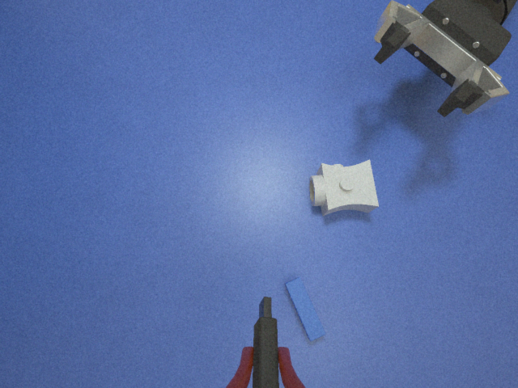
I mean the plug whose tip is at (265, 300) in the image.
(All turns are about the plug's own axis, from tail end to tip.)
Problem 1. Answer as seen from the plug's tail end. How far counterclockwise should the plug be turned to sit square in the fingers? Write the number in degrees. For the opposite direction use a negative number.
15
